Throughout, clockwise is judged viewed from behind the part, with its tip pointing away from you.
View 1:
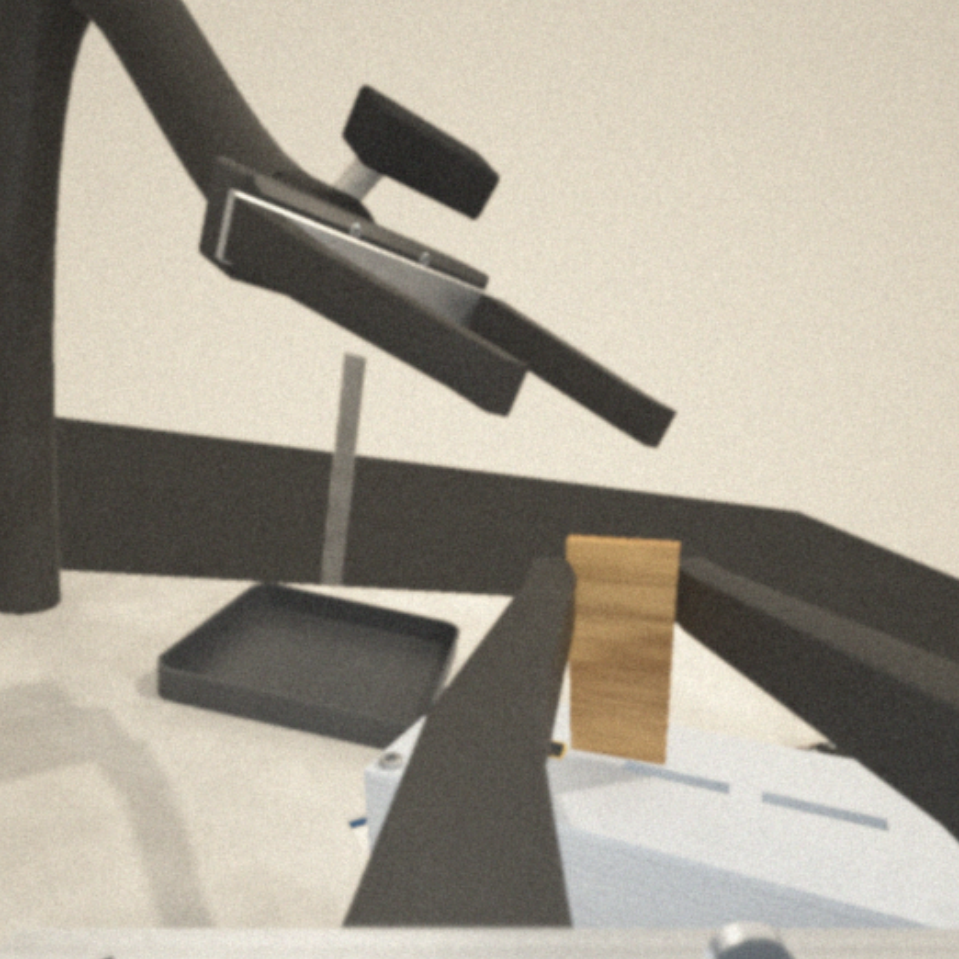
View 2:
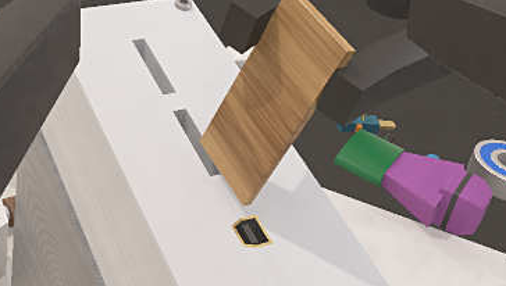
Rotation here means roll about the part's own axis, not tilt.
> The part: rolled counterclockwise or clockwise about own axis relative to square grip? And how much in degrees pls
20° clockwise
